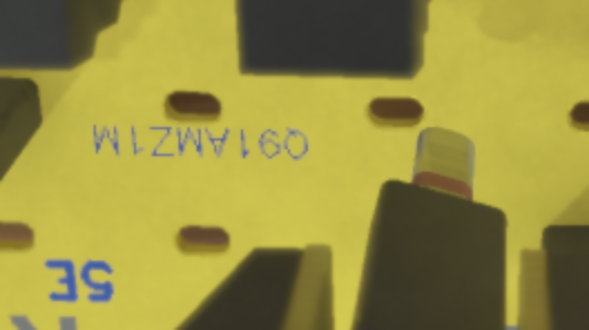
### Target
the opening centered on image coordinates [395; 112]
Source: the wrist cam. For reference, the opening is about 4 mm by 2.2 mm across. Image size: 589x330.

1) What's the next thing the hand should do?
Roll the held insert 15° counterclockwise, as seen from its back end. Shift the held insert 3.6 mm left and 2.9 mm farther from the camera. Then slide it straight in.
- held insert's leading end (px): (446, 137)
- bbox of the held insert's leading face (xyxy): [429, 126, 463, 148]
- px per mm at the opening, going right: 14.3
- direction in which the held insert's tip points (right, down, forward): [-0.02, -0.50, 0.86]
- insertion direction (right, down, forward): [-0.02, -0.50, 0.86]

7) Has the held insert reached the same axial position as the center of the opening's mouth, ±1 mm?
no
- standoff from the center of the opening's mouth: 11.6 mm
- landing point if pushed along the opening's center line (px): (452, 80)
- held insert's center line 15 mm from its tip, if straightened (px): (438, 228)
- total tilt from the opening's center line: 0°
